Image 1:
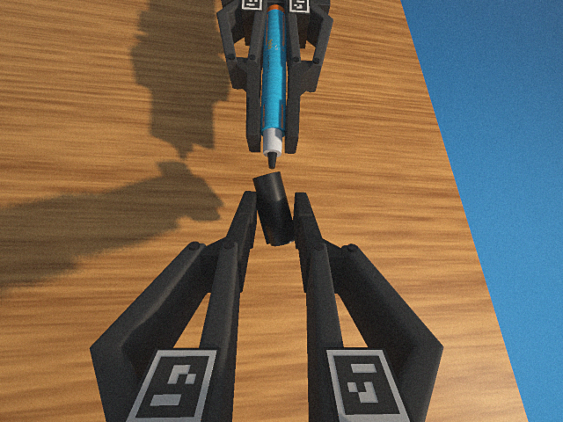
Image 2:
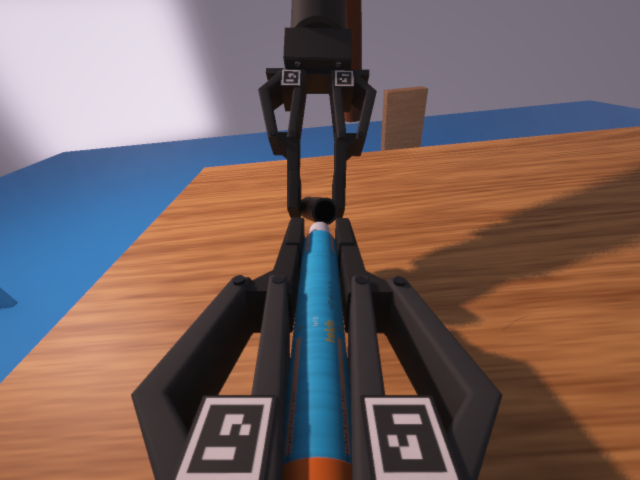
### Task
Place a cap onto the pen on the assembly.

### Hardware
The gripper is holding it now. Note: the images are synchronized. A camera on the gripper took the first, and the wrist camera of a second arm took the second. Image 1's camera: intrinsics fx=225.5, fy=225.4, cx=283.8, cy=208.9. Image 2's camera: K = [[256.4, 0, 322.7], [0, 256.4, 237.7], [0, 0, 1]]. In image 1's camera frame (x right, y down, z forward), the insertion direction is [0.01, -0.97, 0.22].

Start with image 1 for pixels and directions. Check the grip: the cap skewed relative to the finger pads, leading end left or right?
left
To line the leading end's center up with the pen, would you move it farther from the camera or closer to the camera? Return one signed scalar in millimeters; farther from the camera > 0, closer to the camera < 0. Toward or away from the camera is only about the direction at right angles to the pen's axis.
5.6
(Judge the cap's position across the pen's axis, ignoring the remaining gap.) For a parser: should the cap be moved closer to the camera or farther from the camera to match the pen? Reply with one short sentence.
It should be moved farther from the camera.
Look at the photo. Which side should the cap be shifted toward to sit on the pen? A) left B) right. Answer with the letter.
B
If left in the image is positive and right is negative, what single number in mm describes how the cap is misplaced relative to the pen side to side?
+3.8 mm
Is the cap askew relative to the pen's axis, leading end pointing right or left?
left
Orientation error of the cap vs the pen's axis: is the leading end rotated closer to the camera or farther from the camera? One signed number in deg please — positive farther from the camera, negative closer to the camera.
-19
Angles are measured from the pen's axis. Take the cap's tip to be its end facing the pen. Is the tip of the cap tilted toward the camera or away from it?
toward
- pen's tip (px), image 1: (271,167)
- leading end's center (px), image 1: (266,174)
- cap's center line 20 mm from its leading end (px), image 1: (273,203)
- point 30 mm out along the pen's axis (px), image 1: (270,209)
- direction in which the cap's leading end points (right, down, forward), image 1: [-0.25, -0.96, -0.12]
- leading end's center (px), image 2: (325,211)
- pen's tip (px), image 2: (319,223)
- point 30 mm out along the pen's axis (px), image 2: (320,206)
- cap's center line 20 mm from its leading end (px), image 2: (317,209)
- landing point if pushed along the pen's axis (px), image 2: (325,216)
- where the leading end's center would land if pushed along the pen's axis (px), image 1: (266,164)
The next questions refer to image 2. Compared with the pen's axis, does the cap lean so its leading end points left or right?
right
